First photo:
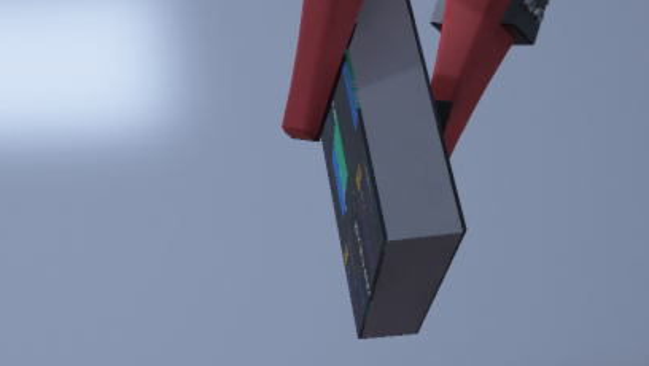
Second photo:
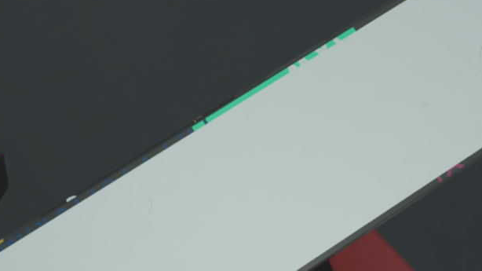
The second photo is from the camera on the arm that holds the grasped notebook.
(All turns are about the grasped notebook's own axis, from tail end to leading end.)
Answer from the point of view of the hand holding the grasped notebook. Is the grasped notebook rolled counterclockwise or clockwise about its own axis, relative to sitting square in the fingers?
counterclockwise
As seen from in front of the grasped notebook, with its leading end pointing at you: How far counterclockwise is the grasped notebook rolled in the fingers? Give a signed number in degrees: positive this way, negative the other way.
-31
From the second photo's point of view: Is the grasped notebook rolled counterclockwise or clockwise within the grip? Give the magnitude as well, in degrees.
counterclockwise, 31°
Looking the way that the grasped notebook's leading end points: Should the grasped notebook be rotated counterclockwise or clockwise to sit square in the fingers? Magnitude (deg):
clockwise, 31°
